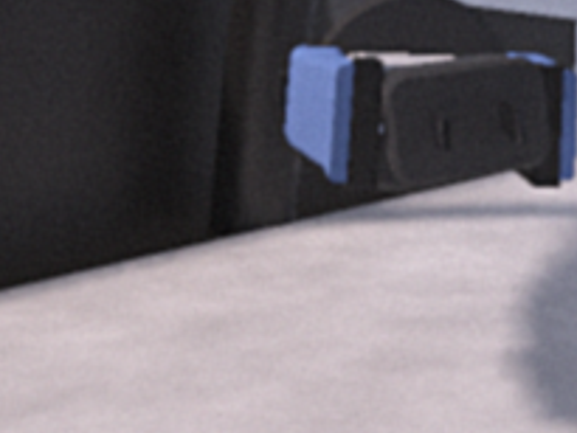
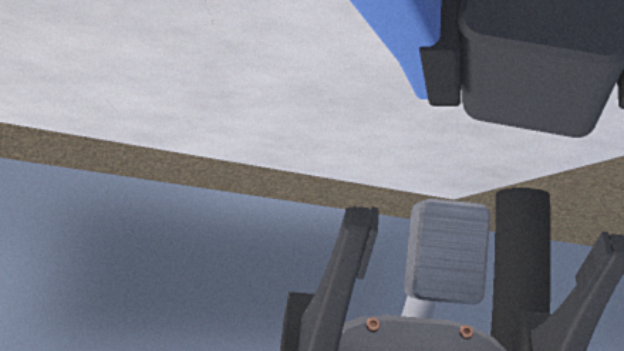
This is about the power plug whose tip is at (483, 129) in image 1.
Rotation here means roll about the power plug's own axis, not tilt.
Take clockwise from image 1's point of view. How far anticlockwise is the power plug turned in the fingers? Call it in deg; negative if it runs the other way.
9.5
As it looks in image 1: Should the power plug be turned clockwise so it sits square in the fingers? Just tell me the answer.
Yes
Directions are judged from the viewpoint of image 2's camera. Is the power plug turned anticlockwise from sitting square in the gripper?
No
